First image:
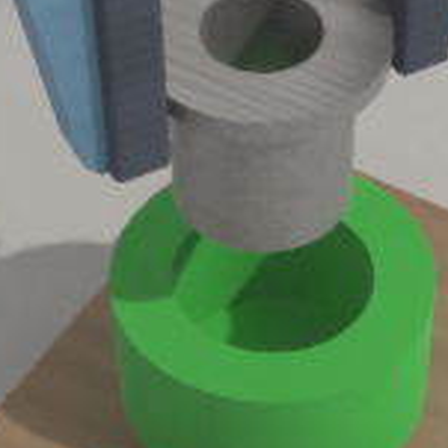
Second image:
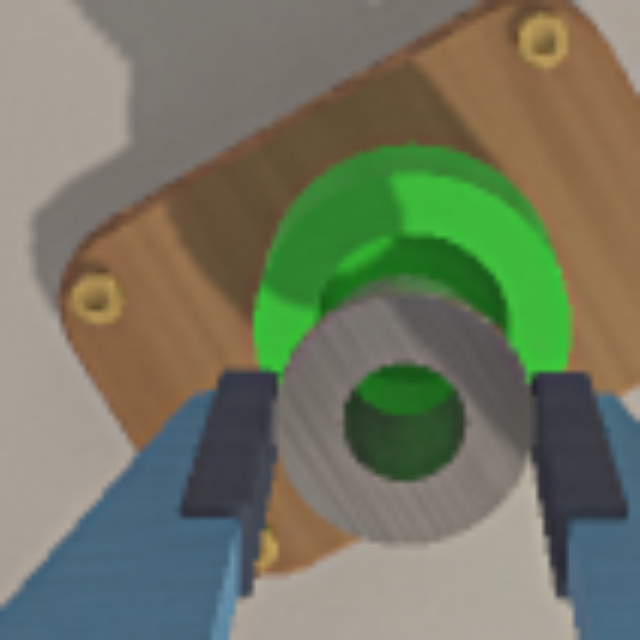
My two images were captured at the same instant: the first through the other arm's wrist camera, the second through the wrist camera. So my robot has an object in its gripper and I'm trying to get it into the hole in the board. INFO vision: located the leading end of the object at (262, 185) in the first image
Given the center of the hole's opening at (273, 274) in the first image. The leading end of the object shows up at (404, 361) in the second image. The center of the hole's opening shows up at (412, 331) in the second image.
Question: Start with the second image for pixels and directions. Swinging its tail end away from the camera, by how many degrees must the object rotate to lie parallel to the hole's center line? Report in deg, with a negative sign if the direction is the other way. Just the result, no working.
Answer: 0
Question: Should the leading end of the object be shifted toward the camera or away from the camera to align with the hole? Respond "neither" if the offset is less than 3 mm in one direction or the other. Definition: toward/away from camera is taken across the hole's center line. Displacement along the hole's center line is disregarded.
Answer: neither
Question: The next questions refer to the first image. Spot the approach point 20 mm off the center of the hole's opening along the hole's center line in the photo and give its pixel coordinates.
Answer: (272, 110)
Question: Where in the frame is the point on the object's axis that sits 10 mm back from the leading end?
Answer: (262, 98)
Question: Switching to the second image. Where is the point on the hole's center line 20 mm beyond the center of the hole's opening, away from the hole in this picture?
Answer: (413, 396)
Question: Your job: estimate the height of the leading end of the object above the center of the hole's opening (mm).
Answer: 11
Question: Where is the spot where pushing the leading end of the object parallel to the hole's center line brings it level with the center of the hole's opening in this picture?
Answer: (404, 326)
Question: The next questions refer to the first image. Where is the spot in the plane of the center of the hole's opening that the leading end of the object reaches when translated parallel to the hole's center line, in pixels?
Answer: (263, 273)
